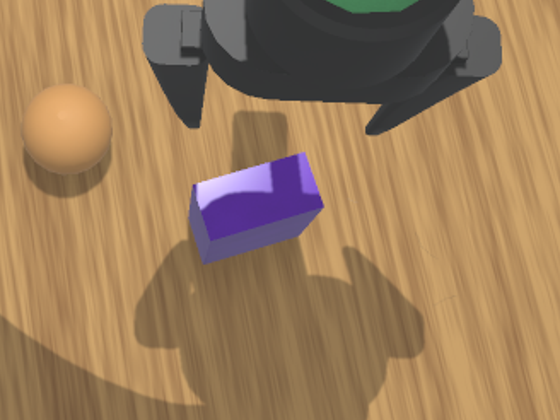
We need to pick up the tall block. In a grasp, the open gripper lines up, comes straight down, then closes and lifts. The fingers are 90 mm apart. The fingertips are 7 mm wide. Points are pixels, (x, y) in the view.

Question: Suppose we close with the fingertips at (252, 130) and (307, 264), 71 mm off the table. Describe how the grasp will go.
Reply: It's held firmly, and lifts cleanly.
